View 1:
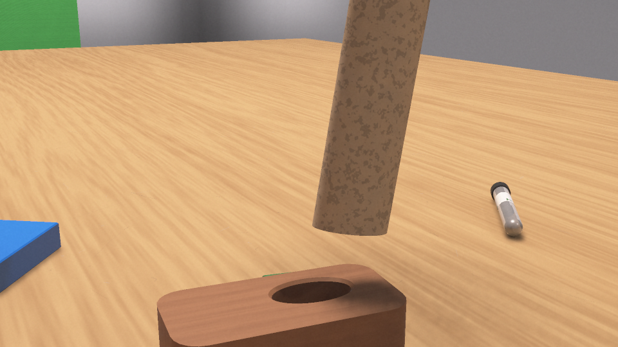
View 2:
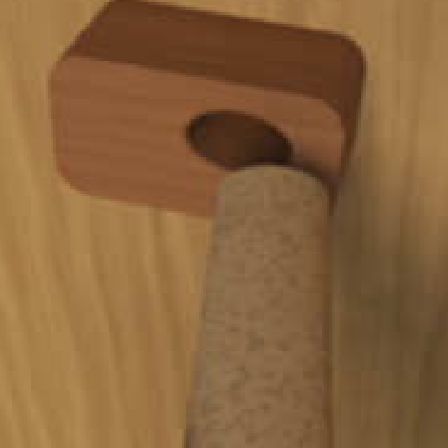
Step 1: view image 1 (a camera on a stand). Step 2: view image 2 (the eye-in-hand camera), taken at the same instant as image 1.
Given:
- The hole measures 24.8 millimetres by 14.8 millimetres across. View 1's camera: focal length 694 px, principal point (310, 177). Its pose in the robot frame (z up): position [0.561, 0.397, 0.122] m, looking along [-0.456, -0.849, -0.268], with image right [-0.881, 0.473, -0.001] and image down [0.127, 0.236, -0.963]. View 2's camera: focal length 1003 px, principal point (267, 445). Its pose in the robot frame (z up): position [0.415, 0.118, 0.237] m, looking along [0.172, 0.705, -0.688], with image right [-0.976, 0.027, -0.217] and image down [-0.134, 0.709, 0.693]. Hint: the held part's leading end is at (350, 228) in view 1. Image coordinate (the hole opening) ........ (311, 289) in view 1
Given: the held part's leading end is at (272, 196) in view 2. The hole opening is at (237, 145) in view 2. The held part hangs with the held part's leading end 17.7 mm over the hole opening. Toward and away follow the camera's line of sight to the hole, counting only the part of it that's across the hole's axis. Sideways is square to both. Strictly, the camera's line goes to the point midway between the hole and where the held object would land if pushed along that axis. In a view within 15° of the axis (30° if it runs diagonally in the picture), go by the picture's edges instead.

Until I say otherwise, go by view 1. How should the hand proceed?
Tilt the held part's back end 9.0° left and 5.8° toward the camera, pivoting on its tip. Shift the held part 11 mm left and 5 mm toward the camera. Then guide it straight in.
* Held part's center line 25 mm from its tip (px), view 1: (364, 146)
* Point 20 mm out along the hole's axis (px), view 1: (311, 226)
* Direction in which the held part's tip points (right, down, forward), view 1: [-0.16, 0.97, 0.17]
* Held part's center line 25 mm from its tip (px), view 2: (269, 262)
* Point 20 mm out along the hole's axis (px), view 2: (215, 191)
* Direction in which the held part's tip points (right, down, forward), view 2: [0.03, -0.70, 0.71]
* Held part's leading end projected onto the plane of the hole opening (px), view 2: (289, 155)
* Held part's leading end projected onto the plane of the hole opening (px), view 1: (349, 283)
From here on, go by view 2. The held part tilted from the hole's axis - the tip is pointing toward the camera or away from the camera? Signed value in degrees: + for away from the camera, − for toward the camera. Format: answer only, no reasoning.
4.7
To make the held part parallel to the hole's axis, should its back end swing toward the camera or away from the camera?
Away
